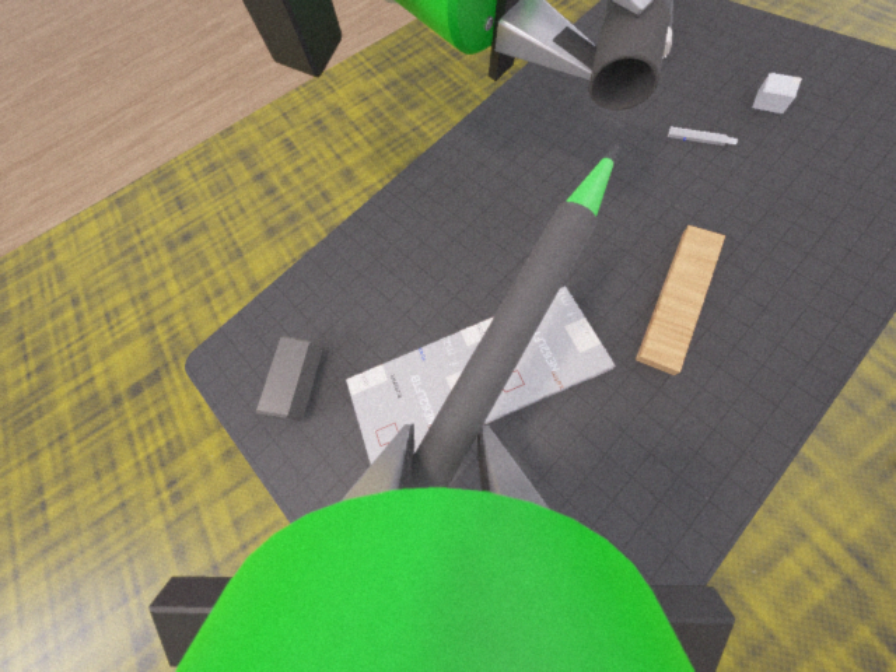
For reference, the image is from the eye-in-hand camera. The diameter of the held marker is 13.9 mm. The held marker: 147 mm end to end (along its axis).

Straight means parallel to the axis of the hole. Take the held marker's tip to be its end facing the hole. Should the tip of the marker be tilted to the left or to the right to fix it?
The tip should be tilted to the left.

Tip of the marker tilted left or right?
Right

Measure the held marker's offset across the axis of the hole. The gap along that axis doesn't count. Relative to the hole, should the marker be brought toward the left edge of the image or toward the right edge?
It should be brought toward the left edge.

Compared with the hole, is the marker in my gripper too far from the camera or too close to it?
It's too close to the camera.

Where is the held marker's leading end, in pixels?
[617, 145]

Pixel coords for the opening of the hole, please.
[622, 85]

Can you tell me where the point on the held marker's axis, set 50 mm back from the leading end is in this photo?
[546, 268]

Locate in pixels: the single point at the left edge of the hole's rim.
[592, 86]

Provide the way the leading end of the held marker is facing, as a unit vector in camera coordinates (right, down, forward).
[0.51, -0.85, 0.11]

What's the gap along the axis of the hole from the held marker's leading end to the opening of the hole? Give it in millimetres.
29 mm

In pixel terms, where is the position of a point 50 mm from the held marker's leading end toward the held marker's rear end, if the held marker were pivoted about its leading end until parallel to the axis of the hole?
[590, 282]

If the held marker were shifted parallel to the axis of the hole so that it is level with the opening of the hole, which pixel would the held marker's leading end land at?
[631, 74]

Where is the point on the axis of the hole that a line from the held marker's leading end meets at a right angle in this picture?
[608, 154]
